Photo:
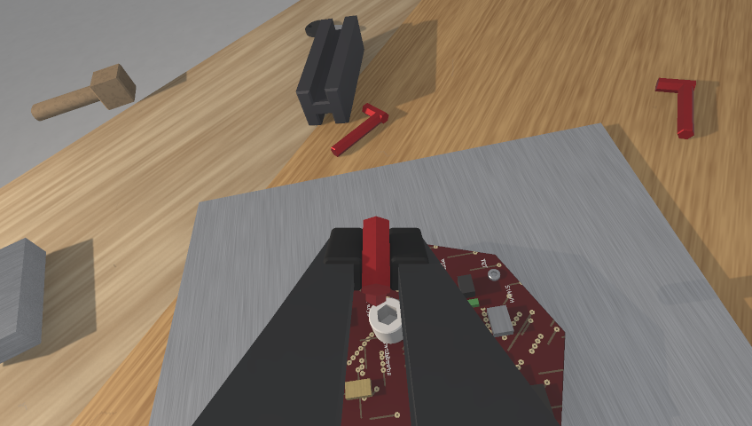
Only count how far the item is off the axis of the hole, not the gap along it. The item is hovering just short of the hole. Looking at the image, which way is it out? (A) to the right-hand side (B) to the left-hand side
B
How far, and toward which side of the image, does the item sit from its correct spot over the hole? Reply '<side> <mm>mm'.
left 1.2mm
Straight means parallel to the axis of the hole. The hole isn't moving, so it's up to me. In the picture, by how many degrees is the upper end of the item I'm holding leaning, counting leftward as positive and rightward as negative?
-7.8°
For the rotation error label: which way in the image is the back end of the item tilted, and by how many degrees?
Right, 7.8°
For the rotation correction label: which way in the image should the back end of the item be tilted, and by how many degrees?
Left, 7.8°
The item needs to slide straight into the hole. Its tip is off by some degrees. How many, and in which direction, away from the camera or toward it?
8.9 degrees, away from the camera.
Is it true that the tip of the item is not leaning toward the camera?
Yes
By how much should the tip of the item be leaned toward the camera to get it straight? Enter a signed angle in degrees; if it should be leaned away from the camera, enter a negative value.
8.9°
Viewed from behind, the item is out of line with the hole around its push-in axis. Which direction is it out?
Clockwise
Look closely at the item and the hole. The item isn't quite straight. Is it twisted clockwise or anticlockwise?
clockwise
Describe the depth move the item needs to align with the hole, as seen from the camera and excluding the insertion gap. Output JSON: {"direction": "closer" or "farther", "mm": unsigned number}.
{"direction": "farther", "mm": 1.4}
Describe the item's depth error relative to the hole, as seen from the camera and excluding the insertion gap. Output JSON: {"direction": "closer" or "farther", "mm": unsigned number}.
{"direction": "closer", "mm": 1.4}
